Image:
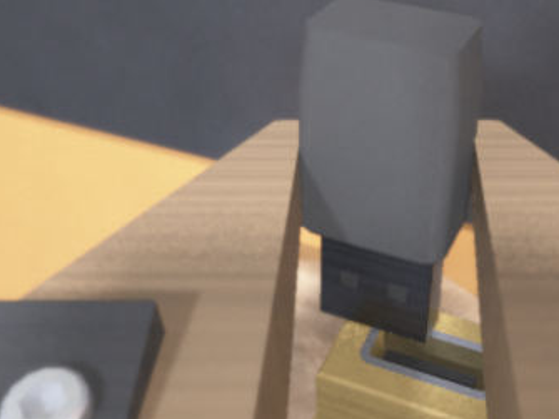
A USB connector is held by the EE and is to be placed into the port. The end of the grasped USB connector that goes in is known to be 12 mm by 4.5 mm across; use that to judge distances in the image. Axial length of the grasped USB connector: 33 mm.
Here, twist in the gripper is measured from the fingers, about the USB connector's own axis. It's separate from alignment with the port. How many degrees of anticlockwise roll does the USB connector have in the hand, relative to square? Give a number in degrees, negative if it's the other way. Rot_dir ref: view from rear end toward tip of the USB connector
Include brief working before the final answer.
Across its tip, its midline runs from (327,300) to (432,331)
Square in the fingers, that would run from (322,313) to (435,317)
So it's rolled about 21° clockwise
Answer: -21
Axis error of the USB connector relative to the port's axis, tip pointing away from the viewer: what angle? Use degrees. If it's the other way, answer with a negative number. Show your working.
If it were straight, the USB connector would be seen about 42° from end-on
It's seen about 48° from end-on
Its rear end leans 48 - 42 = 6° away from the viewer, so its tip points toward the viewer
Answer: -6
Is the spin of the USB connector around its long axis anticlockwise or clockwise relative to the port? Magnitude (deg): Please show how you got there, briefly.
Across its tip, its midline runs from (327,300) to (432,331)
Matched to the port, that would run from (327,300) to (432,330)
So it's rolled about 1° clockwise
Answer: clockwise, 1°
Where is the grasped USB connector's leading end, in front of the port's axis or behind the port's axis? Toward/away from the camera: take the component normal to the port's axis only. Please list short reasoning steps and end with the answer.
Tip at (378,315), port at (432,356)
Gap along the axis ≈ 0.8 mm
Pushed straight in, it lands at (378,320)
Its miss has a component of 30.2 px away from the viewer
Scale that way ≈ 7.42 px/mm
Offset = 30.2 / 7.42 = 4.1 mm
Answer: behind
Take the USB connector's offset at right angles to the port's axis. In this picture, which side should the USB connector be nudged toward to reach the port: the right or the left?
It should be nudged toward the right.
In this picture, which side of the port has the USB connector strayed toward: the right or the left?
It has strayed toward the left.
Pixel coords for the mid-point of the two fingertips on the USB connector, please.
(387,135)
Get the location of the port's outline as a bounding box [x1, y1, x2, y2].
[368, 322, 496, 393]
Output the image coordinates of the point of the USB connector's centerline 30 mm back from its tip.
(393,56)
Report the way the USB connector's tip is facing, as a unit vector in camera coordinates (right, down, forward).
[-0.05, 0.86, 0.50]
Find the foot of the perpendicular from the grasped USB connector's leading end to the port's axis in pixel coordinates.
(433,351)
